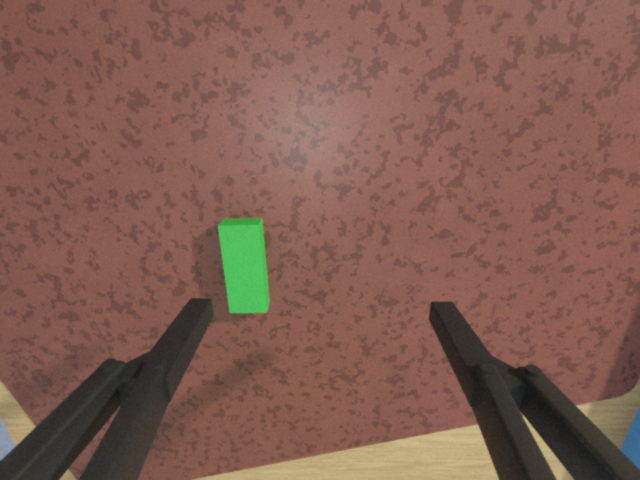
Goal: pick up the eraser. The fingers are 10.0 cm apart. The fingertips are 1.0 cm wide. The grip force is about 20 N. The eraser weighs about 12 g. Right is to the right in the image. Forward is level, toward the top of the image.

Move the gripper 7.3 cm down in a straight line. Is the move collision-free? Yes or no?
No
